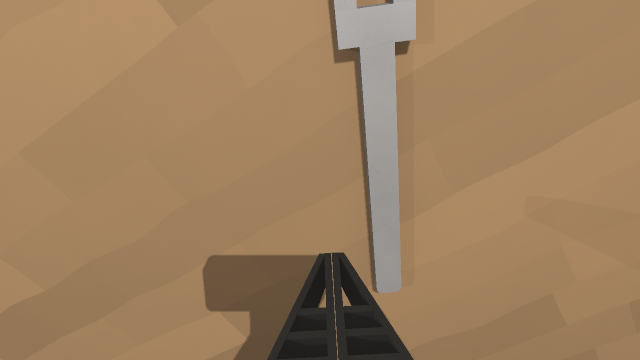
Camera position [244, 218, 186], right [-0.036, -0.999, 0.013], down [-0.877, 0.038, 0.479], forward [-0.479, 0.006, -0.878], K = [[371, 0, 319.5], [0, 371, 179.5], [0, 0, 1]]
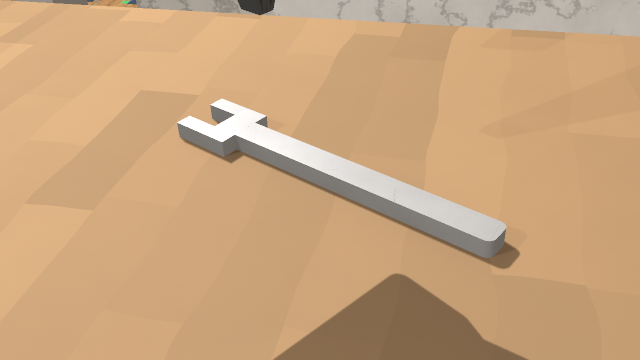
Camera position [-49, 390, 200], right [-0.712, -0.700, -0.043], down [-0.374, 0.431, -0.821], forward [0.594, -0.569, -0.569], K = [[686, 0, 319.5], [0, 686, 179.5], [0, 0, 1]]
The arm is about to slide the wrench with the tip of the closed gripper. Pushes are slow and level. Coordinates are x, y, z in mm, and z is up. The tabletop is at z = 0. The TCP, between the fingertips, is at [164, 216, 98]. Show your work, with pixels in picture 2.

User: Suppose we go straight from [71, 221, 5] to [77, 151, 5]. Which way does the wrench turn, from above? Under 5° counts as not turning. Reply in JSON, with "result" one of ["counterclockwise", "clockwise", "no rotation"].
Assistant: Center of mass: [315, 164]
Path: [420, 284] to [501, 201]
Looking along the push, its line passes 92 mm right of the center of mass.
Pushing on the right turns it counterclockwise.
Answer: {"result": "counterclockwise"}
